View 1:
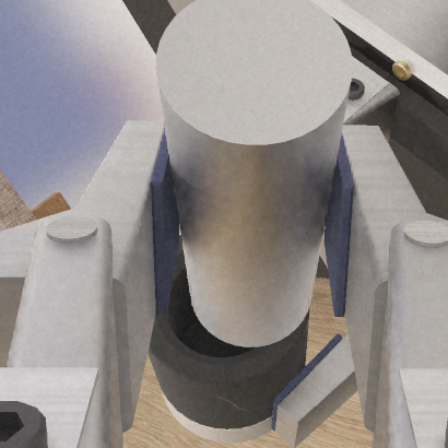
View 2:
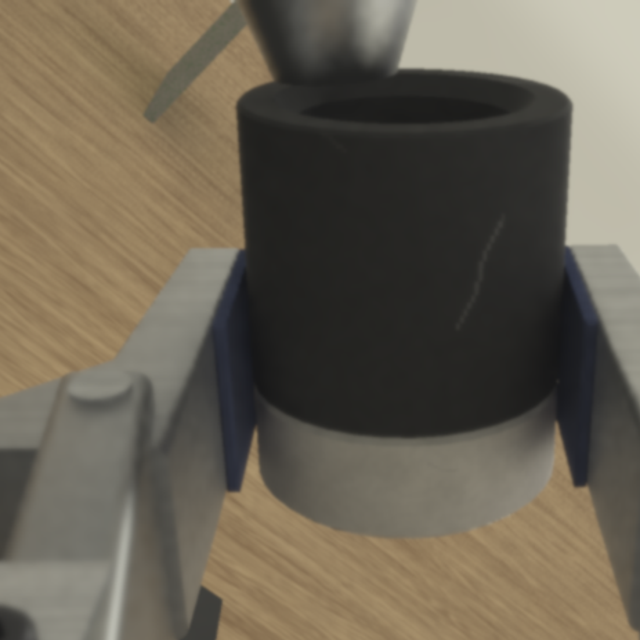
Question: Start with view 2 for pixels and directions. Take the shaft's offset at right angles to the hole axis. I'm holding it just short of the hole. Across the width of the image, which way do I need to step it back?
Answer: To the right.
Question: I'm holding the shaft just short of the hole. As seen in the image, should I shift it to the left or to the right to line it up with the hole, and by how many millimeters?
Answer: To the right, 6.5 mm
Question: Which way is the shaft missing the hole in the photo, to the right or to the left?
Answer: It's missing it to the left.
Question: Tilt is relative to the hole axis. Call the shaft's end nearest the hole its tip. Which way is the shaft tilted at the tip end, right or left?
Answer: Right
